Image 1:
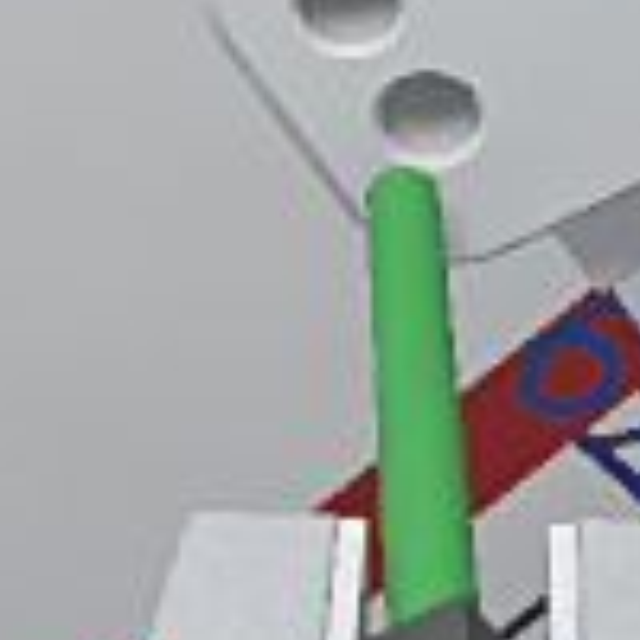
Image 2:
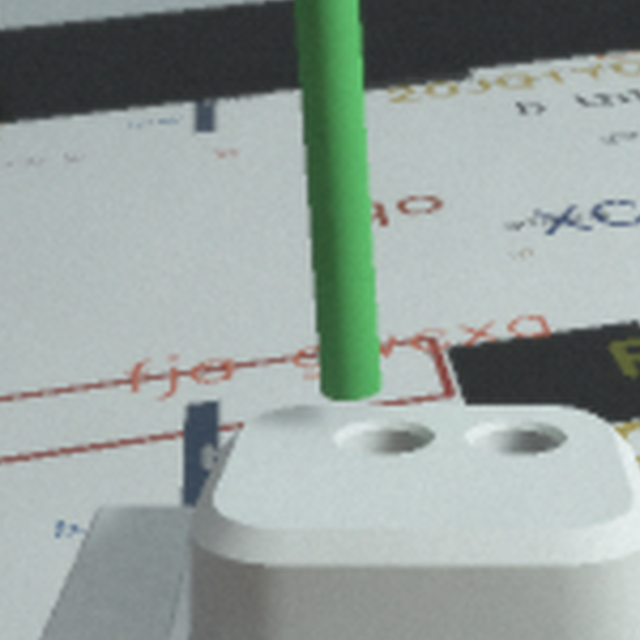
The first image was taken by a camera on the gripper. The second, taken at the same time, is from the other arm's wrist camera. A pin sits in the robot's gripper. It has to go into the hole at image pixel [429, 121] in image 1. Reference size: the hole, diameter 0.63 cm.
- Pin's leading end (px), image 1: (402, 196)
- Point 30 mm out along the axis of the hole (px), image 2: (383, 25)
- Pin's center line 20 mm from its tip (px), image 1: (418, 417)
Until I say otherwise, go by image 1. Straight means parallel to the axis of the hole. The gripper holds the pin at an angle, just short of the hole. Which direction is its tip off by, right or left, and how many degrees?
Left, 5 degrees
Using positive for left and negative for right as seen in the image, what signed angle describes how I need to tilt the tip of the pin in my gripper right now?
-5°
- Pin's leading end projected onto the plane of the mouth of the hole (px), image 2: (351, 421)
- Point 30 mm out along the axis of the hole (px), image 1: (405, 459)
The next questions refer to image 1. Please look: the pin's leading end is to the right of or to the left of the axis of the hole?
Left
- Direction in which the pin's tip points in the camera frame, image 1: [-0.10, -0.44, 0.89]
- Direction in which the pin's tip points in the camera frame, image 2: [0.05, 0.99, 0.15]
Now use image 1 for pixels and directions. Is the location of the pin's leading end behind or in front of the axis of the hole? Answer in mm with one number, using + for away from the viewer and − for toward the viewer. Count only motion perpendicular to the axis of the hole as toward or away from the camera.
4.1
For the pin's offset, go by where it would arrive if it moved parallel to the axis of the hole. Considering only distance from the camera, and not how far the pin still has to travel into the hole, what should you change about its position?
Move it closer to the camera
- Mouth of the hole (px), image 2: (384, 436)
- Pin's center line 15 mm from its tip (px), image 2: (338, 195)
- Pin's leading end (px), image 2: (351, 389)
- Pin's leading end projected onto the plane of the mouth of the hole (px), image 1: (404, 173)
